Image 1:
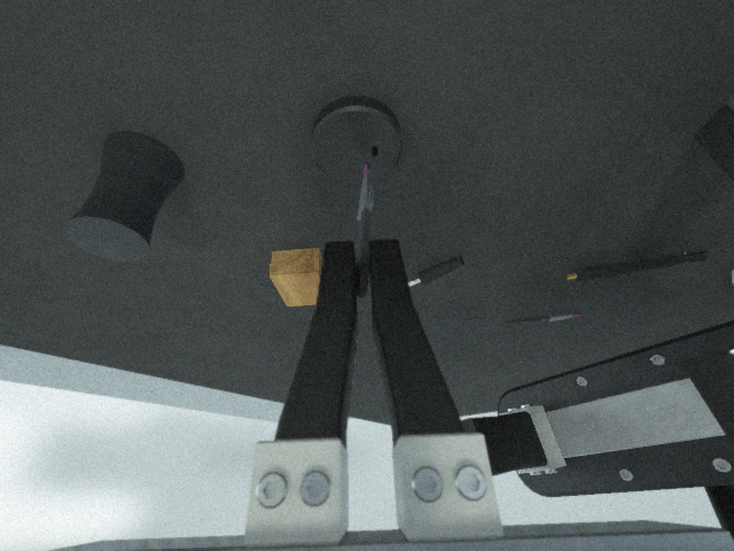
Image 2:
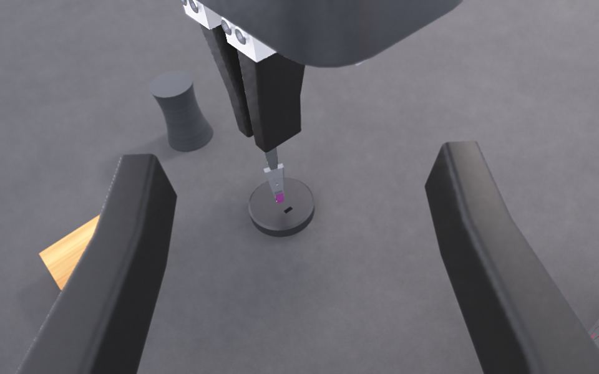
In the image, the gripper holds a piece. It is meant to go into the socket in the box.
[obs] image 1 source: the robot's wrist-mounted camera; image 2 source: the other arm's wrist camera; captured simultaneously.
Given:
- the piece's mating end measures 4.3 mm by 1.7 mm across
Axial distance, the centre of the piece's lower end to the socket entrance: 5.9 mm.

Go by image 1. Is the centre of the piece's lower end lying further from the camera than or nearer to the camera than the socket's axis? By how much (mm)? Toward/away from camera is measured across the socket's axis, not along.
1.8 mm further
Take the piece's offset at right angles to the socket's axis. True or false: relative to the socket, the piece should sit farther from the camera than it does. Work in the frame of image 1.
False
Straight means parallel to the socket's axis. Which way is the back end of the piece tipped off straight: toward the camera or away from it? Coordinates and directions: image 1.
The back end is tipped toward the camera.
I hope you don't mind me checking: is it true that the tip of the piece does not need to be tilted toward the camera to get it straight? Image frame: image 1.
No
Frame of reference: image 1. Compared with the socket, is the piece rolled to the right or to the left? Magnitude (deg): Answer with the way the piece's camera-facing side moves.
Unclear from this view: somewhere between 6 degrees right and 37 degrees right. A closer look or another angle would help.
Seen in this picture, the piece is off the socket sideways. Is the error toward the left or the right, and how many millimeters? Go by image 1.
Toward the left, 3.4 mm
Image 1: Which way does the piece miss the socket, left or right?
left
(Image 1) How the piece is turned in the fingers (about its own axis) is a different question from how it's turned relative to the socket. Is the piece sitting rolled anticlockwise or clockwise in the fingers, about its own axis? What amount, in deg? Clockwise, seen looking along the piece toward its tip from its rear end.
Can't tell exactly from this view: somewhere between 47 degrees clockwise and 16 degrees clockwise. I'd look again from closer, or from another side.
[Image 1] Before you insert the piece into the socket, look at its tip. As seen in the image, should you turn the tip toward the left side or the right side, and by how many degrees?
The left side, 4 degrees
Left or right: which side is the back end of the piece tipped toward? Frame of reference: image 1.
Left
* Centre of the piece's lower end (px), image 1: (367, 165)
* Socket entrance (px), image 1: (374, 151)
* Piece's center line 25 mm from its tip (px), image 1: (365, 210)
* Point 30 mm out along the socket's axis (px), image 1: (379, 205)
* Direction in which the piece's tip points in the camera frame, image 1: [0.04, -0.83, 0.56]
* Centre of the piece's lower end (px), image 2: (280, 201)
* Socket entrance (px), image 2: (288, 209)
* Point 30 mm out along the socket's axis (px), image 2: (282, 174)
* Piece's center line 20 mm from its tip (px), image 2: (275, 176)
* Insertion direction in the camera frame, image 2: [0.07, 0.63, 0.77]
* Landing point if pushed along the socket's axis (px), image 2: (281, 208)
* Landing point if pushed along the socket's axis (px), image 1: (366, 156)
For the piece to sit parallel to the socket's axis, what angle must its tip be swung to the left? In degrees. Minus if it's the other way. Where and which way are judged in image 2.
1
